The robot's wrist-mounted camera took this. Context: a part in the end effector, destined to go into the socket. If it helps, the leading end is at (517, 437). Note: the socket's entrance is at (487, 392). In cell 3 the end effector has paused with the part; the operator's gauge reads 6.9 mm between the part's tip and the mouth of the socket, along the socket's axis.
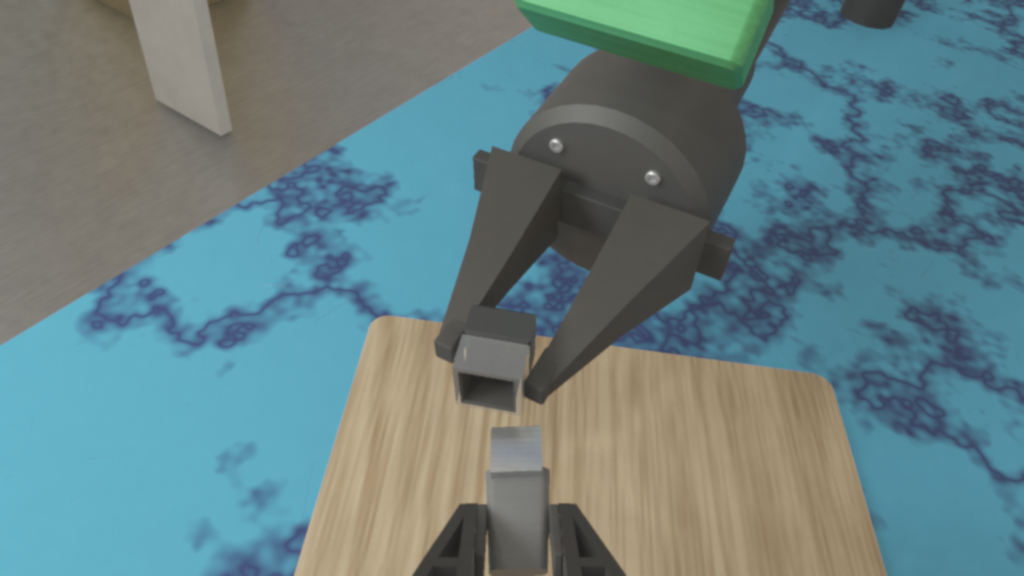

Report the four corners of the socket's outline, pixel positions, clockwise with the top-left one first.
(460, 373), (513, 382), (513, 410), (463, 401)
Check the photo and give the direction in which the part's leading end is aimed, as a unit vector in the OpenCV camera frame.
[0.00, -0.76, 0.65]
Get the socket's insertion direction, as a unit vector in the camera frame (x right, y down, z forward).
[0.20, -0.75, 0.63]
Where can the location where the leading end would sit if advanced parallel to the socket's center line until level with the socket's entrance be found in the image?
(522, 416)
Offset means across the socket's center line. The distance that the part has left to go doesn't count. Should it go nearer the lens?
Yes
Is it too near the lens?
No
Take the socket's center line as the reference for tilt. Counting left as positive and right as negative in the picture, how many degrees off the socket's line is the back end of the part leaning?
-12°
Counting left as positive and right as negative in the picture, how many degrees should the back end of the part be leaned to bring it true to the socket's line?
12°
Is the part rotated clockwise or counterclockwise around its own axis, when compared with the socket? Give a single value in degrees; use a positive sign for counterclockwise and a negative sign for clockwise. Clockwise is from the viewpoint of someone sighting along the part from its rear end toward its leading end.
4
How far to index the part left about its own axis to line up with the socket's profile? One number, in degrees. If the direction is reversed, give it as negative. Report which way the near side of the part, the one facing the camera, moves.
-4
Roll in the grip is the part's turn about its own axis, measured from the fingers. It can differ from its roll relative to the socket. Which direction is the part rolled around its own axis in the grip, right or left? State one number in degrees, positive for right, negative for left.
-4
